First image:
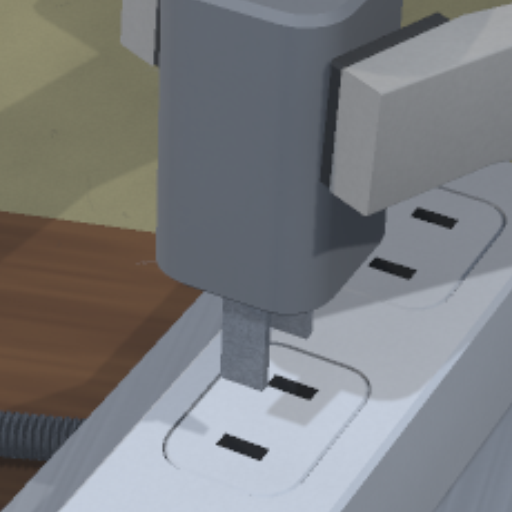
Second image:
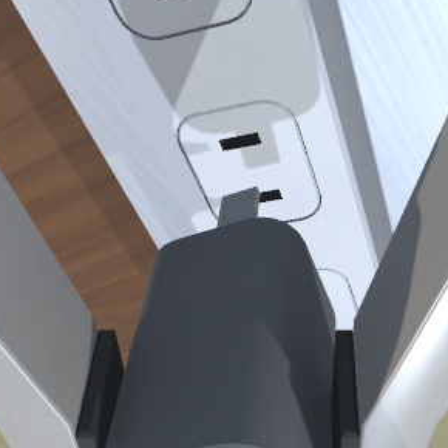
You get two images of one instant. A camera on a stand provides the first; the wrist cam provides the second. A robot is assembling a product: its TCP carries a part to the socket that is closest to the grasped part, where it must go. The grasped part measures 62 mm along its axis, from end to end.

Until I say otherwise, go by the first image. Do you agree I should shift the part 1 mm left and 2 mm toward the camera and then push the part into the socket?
No. That move goes the wrong way. Swing the part's rear end 8° left and 4° toward the camera, pivoting on its tip. Twist it 5° clockwise, as seen from its rear end. Move the part 1 mm left and 2 mm away from the camera. Then guide it straight in.
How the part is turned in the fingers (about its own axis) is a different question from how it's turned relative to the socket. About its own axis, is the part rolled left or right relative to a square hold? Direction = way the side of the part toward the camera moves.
Right
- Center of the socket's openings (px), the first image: (268, 416)
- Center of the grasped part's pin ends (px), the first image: (266, 357)
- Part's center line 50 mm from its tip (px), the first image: (282, 38)
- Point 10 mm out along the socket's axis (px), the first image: (261, 364)
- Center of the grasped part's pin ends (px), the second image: (255, 224)
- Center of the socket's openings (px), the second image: (251, 170)
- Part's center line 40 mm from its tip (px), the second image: (233, 395)
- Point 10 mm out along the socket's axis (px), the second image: (245, 210)
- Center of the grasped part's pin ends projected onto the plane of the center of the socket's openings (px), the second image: (262, 173)
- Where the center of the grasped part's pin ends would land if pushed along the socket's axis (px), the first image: (275, 425)
